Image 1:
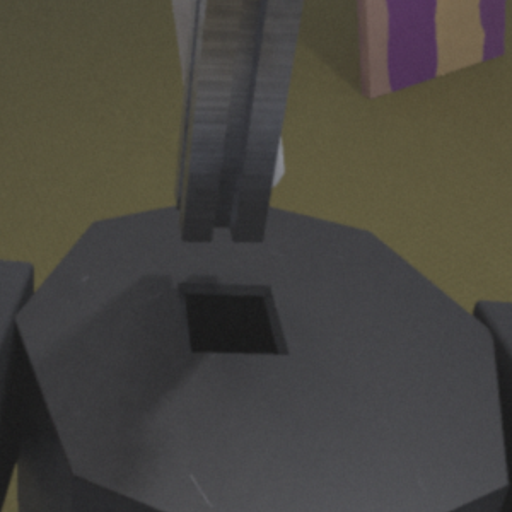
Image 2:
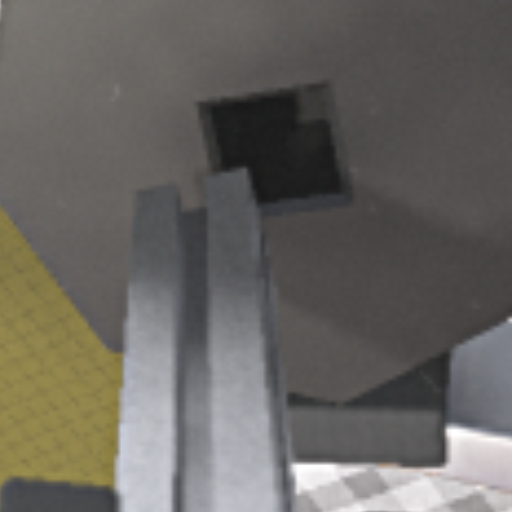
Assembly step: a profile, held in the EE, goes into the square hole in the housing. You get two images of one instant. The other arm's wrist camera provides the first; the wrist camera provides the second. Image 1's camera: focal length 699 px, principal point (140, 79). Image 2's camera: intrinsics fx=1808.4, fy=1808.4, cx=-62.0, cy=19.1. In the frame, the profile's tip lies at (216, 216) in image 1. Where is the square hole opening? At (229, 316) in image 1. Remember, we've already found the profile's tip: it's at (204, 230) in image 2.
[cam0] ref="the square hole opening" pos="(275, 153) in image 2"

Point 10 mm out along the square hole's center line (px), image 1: (238, 250)
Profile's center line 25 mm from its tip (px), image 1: (239, 37)
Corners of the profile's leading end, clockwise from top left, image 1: (174, 192), (247, 193), (262, 242), (181, 241)
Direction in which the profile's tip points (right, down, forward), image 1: [-0.05, 0.89, 0.45]
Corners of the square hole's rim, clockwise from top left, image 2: (208, 110), (322, 92), (343, 197), (230, 212)
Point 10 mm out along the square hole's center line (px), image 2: (273, 198)
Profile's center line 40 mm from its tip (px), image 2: (210, 478)
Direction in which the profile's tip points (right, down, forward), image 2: [0.13, -0.31, 0.94]
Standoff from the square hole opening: 1.04 cm
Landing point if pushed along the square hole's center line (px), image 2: (211, 182)
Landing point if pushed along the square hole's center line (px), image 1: (209, 282)

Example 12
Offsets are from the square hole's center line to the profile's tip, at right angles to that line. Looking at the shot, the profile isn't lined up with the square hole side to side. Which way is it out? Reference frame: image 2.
Left

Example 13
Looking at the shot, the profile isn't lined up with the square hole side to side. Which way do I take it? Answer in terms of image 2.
Right

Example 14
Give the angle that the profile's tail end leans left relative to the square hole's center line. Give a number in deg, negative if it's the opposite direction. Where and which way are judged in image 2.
-4

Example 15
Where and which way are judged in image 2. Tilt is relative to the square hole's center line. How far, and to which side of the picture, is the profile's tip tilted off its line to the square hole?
4° to the left

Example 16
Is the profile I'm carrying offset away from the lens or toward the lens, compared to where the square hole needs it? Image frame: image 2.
It's offset away from the lens.

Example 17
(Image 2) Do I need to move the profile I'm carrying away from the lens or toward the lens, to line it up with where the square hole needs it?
I need to move it toward the lens.

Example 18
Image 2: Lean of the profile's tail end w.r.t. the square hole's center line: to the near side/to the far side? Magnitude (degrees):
Near side, 1°

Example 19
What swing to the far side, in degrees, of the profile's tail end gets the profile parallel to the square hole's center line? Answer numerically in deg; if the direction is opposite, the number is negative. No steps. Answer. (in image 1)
4

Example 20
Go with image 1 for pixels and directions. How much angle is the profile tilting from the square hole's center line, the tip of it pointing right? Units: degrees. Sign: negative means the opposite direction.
-1
